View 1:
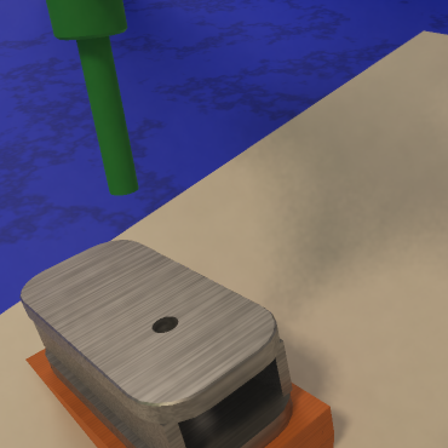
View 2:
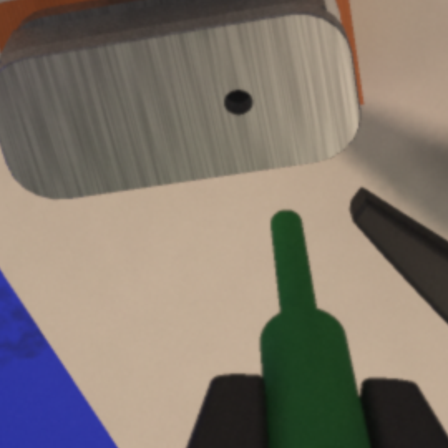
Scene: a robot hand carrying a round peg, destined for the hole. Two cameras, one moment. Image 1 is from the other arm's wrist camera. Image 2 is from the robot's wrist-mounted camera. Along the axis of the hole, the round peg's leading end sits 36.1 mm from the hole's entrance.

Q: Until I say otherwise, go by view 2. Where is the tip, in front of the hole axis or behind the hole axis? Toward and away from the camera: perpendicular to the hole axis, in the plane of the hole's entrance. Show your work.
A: View 2: tip at [286, 223], hole at [238, 102]
View 1: tip at [124, 190], hole at [165, 324]
Let g be the gap along the axis, d the offset away from view 2's camera, and s the offset to the right in view 2
s ≈ 6.9 mm
In view 2 it looks 20.3 mm out along the axis: 0.52 g + 0.86 d - 0.03 s = 20.3
In view 1 it looks 26.0 mm out along the axis: 0.83 g - 0.17 d - 0.53 s = 26.0
Solving: g = 36.1 mm, d = 2.0 mm
So: Behind
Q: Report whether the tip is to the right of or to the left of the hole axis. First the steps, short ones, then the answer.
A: Tip at [286, 223], hole at [238, 102]
Gap along the axis ≈ 36.1 mm
Pushed straight in, it lands at [272, 108]
Its miss has a component of 33.7 px to the right
Scale that way ≈ 4.85 px/mm
Offset = 33.7 / 4.85 = 6.9 mm
So: Right
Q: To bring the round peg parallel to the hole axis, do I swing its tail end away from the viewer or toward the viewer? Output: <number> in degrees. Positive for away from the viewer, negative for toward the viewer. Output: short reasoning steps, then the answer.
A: If it were straight, the round peg would be seen about 39° from end-on
It's seen about 34° from end-on
Its tail end leans 39 - 34 = 5° toward the viewer, so its tip points away from the viewer
So: 5
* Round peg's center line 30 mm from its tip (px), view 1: [88, 17]
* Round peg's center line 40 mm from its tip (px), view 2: [313, 414]
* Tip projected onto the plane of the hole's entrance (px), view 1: [171, 342]
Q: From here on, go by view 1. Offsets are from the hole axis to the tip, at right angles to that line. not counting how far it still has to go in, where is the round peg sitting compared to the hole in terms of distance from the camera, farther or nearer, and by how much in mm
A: nearer, 7.3 mm
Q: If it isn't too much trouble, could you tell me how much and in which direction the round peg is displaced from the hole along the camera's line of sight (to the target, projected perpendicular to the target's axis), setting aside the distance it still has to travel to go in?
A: 7.3 mm toward the camera
